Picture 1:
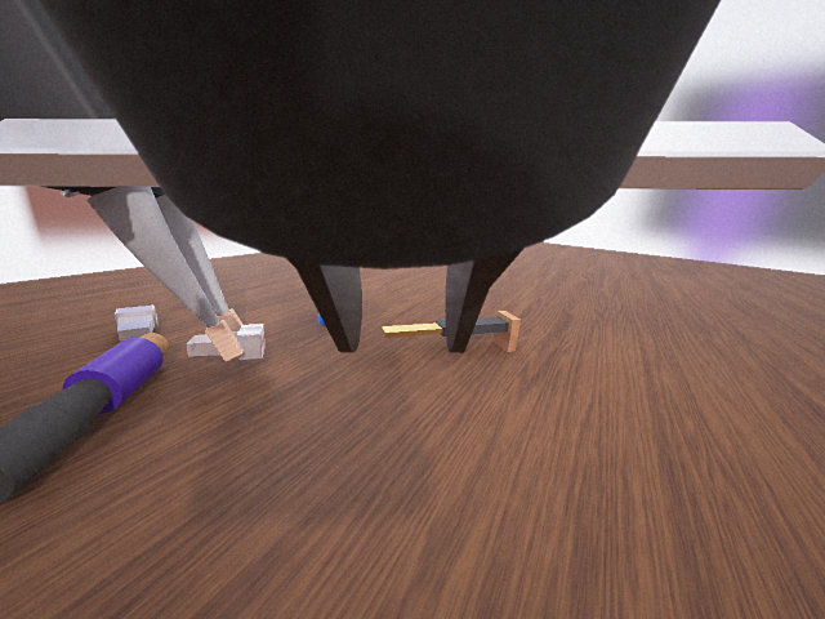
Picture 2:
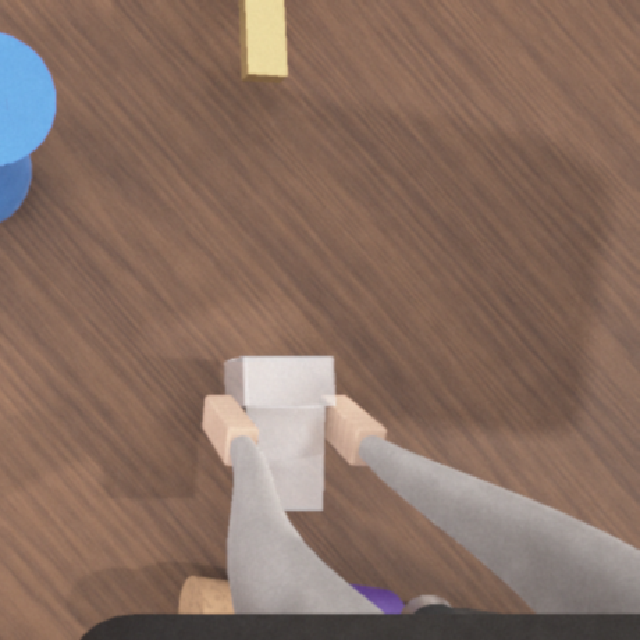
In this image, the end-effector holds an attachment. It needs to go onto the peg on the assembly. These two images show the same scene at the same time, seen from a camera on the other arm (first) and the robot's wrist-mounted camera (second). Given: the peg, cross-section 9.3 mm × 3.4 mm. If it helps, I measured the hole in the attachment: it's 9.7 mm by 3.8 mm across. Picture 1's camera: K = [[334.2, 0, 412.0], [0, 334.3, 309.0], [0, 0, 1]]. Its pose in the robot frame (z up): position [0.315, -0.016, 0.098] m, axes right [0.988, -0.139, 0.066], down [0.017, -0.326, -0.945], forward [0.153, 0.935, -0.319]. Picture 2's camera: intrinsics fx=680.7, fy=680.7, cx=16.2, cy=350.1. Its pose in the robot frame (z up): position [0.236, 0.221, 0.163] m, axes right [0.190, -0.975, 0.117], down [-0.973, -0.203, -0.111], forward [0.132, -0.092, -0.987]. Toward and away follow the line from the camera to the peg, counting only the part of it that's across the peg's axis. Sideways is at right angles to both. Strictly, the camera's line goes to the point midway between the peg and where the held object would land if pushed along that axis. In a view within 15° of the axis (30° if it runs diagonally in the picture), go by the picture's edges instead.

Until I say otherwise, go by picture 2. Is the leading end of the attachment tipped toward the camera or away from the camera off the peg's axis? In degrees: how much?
0°
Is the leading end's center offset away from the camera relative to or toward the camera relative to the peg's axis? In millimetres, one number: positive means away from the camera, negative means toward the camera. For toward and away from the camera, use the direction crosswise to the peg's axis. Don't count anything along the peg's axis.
-0.1
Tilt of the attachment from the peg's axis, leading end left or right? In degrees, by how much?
0°
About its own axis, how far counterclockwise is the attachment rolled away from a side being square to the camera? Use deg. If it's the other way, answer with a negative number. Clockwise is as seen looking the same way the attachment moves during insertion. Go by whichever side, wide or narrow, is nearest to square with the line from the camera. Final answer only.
-21
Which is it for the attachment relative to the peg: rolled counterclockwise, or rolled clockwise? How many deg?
Counterclockwise, 7°
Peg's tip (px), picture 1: (383, 332)
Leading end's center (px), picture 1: (262, 340)
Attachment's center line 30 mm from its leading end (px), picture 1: (196, 345)
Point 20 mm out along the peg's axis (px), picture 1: (349, 334)
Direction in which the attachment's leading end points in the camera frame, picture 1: [0.94, -0.05, 0.33]
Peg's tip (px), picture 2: (264, 78)
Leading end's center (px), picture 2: (276, 358)
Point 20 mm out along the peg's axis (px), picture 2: (268, 162)
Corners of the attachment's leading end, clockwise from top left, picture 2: (223, 361), (242, 355), (335, 355), (307, 361)
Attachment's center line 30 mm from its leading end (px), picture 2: (282, 498)
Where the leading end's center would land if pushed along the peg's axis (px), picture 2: (264, 78)
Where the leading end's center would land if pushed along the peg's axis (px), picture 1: (383, 332)
